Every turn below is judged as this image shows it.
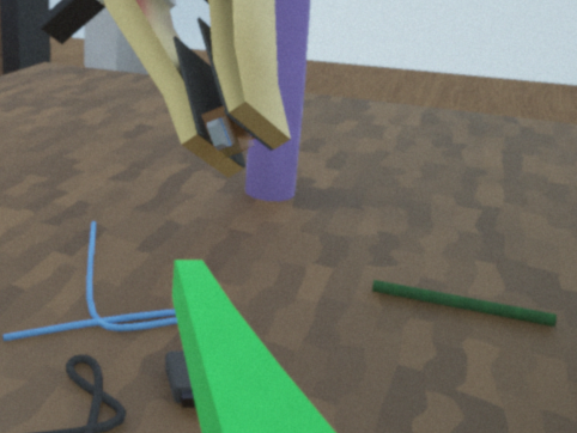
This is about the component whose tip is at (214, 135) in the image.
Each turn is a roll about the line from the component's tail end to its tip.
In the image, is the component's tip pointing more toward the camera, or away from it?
toward

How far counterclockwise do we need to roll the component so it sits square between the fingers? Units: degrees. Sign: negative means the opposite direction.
12
